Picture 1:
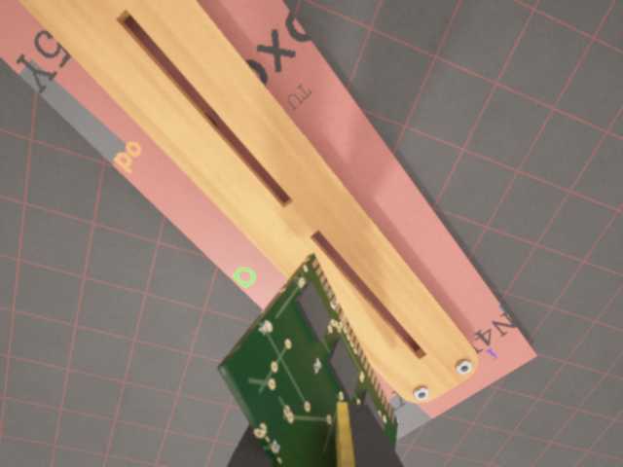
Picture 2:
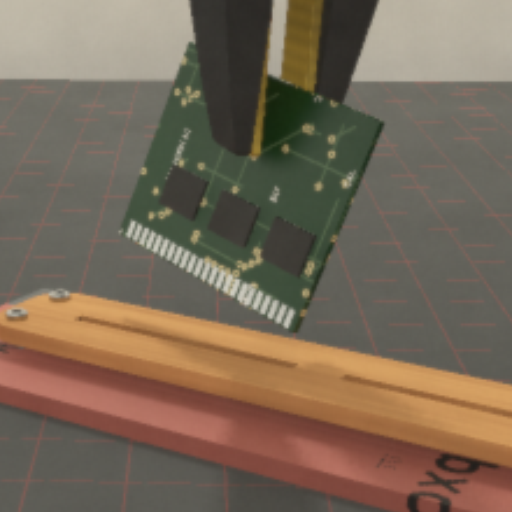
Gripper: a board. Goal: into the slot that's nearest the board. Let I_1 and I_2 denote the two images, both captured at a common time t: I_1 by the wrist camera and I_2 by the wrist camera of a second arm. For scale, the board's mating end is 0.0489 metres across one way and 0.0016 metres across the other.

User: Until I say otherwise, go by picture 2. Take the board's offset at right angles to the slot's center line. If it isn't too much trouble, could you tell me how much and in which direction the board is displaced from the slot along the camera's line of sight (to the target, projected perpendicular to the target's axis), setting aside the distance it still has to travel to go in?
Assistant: 6.6 mm away from the camera

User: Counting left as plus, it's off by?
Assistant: -4.1 mm

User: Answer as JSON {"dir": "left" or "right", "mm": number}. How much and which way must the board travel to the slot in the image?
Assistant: {"dir": "left", "mm": 4.1}

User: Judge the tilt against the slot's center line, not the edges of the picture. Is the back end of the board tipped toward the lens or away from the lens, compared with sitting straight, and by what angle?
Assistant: Away from the lens, 5°

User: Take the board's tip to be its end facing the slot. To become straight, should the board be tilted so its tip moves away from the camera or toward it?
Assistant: It should be tilted so its tip moves away from the camera.

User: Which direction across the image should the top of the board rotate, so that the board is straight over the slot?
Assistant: Left

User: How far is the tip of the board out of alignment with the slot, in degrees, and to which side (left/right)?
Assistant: 20 degrees, left

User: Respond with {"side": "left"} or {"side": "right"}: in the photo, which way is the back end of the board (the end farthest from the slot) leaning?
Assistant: {"side": "right"}
